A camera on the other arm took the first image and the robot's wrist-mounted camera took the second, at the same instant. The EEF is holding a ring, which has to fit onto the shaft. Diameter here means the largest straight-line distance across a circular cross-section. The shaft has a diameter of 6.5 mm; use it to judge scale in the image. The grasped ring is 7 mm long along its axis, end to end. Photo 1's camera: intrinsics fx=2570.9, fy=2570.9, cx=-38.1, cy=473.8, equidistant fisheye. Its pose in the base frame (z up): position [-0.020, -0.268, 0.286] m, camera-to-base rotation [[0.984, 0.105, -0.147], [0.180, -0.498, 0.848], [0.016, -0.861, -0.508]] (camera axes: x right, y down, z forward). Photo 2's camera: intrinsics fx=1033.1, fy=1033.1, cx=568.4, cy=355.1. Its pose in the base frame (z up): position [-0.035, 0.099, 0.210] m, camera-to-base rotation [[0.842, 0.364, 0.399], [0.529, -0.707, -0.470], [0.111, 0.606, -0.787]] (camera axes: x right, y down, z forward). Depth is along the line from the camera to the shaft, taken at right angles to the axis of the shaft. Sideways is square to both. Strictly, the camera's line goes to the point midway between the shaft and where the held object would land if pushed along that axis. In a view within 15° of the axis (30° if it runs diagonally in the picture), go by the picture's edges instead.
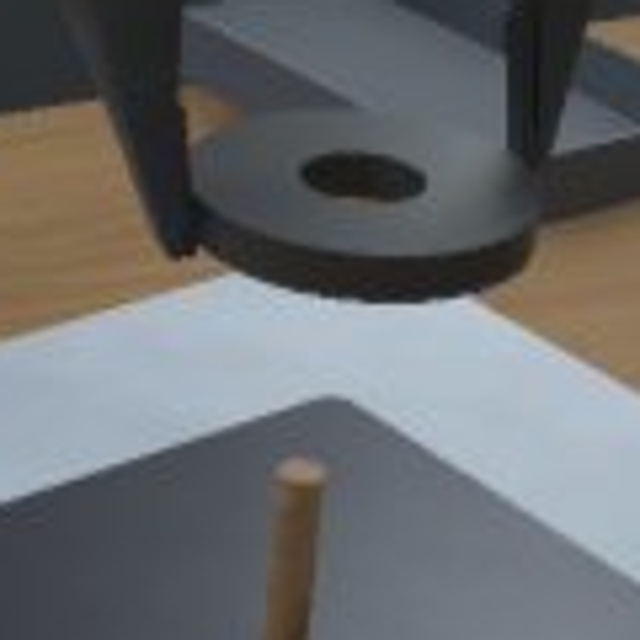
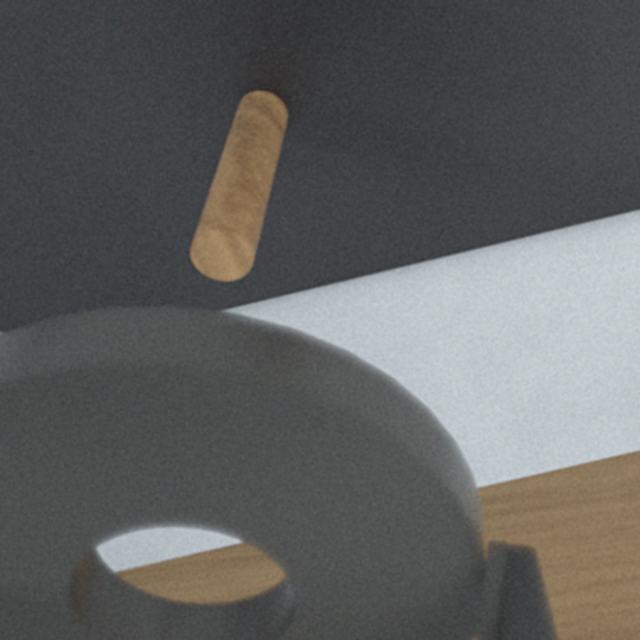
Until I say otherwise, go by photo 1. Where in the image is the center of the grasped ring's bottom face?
(359, 224)

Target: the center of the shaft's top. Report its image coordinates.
(301, 471)

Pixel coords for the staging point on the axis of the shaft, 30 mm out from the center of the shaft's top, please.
(319, 272)

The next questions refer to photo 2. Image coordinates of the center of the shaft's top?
(222, 255)

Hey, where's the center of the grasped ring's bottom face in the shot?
(199, 537)

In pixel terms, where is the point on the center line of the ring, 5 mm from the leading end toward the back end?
(188, 585)

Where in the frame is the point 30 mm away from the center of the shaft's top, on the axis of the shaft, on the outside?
(168, 442)

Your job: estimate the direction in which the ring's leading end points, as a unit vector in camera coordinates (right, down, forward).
[-0.11, -0.61, 0.79]

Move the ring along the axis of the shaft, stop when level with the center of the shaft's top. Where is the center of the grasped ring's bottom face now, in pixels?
(258, 280)

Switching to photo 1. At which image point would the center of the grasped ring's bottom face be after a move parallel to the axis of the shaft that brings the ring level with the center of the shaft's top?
(333, 479)

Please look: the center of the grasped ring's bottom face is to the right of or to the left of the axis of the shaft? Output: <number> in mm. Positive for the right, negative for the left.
4.5

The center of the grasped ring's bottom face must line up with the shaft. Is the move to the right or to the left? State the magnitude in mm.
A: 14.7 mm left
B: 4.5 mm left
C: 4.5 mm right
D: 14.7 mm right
B

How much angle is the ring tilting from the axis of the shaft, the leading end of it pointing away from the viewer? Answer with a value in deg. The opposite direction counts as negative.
0

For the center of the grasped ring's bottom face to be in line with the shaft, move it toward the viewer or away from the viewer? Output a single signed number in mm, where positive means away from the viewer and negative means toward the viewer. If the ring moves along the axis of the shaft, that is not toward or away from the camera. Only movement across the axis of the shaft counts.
1.3

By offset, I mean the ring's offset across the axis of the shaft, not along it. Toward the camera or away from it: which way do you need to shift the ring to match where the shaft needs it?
Away

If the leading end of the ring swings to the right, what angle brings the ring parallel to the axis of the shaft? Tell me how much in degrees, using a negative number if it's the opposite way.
0

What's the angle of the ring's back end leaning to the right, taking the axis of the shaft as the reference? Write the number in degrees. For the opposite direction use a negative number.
0
